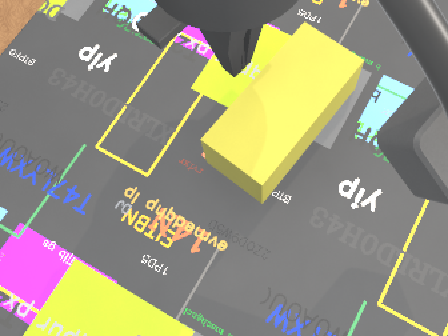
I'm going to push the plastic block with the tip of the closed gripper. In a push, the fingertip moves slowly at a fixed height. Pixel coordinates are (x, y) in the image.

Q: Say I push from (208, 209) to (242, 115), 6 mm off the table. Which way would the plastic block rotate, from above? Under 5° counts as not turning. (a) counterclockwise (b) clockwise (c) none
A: b
